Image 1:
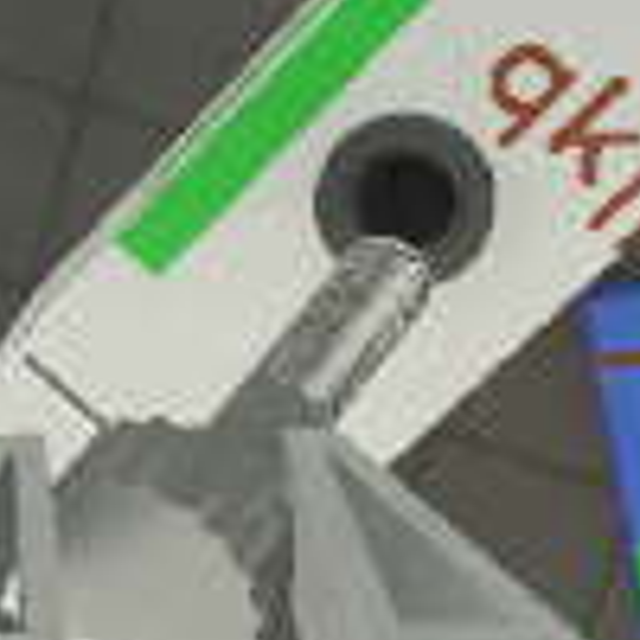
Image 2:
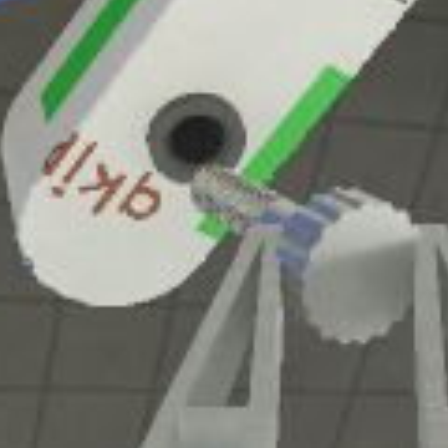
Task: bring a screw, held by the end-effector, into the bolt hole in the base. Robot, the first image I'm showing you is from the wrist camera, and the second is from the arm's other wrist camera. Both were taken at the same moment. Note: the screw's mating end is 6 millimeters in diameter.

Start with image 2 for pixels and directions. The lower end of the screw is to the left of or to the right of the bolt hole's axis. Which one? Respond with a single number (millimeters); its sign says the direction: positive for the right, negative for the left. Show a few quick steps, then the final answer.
Tip at (211, 188), bolt hole at (198, 144)
Gap along the axis ≈ 10.5 mm
Pushed straight in, it lands at (193, 140)
Its miss has a component of 3.2 px to the left
Scale that way ≈ 8.45 px/mm
Offset = 3.2 / 8.45 = 0.4 mm
=> -0.4
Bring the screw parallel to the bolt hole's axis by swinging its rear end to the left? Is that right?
yes
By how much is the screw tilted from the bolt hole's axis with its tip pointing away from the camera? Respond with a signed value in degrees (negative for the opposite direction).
10
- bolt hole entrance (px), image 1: (402, 207)
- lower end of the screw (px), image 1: (390, 274)
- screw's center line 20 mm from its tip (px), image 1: (240, 461)
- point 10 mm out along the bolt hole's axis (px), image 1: (383, 262)
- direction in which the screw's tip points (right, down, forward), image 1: [0.53, -0.57, 0.62]
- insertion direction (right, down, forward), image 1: [0.27, -0.42, 0.87]
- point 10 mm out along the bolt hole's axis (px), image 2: (215, 190)
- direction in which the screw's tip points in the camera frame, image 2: [-0.54, -0.32, 0.78]
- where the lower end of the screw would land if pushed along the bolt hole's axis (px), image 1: (410, 216)
